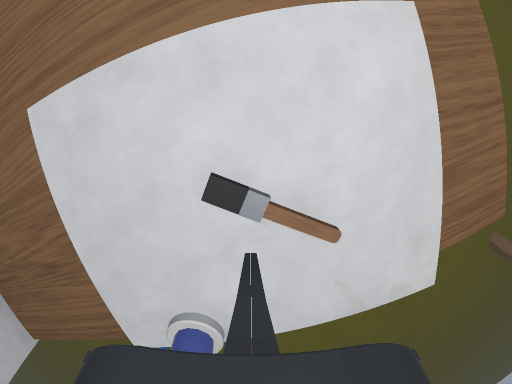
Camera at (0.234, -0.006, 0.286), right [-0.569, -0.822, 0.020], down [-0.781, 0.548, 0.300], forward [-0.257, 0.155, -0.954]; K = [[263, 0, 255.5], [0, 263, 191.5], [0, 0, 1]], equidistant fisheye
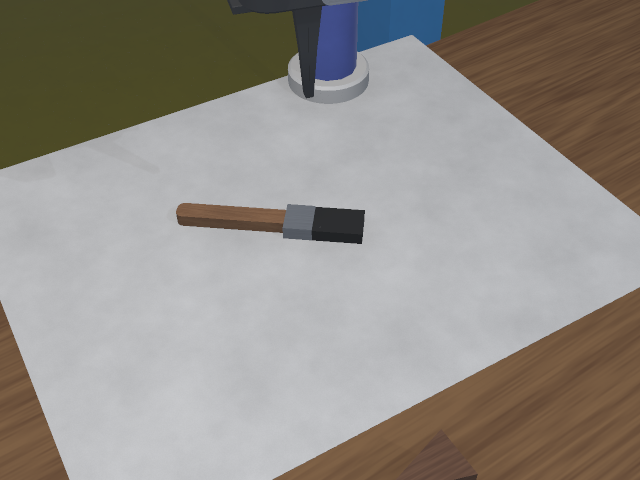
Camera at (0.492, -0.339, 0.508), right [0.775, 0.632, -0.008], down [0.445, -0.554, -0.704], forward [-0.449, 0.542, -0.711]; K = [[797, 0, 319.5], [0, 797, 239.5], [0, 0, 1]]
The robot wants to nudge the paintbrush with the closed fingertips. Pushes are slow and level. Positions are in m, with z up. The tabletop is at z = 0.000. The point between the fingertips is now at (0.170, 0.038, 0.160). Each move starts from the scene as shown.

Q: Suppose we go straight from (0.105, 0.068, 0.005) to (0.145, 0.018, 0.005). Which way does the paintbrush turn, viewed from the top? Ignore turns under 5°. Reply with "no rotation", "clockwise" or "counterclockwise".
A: counterclockwise

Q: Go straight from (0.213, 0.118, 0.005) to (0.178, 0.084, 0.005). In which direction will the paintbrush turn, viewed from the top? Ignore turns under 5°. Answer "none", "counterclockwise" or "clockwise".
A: none

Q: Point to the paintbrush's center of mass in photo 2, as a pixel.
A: (280, 220)
